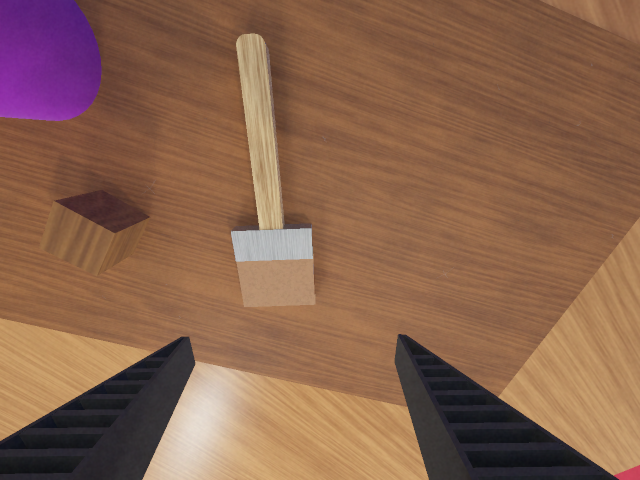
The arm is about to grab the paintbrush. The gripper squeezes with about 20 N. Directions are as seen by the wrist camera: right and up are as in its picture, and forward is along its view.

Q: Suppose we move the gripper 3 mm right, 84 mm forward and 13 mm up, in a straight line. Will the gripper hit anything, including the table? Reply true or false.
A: false
